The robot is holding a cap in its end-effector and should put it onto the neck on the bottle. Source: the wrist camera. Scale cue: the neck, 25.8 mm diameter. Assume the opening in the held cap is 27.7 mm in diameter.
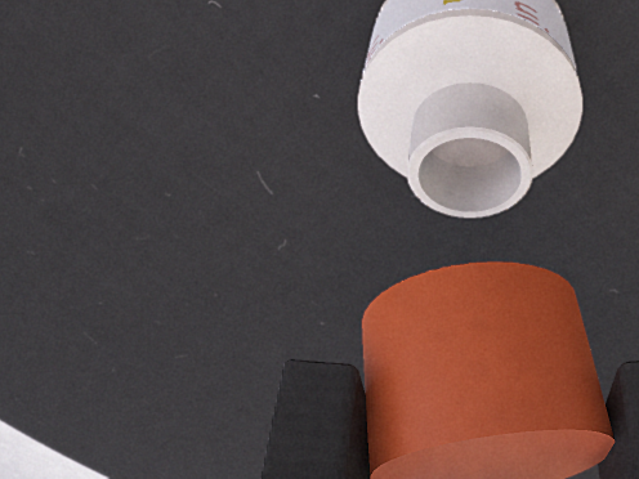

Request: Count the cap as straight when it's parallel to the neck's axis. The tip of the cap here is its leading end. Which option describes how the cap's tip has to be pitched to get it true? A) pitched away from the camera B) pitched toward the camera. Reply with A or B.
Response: A
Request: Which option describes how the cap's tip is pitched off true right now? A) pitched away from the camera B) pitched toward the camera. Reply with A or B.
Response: B
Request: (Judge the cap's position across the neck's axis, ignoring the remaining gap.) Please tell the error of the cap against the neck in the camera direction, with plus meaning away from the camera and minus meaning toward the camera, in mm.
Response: -11.4 mm
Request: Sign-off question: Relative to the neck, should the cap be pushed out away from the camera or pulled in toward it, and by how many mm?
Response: Out away from the camera, 11.4 mm
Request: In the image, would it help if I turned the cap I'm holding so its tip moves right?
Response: Yes
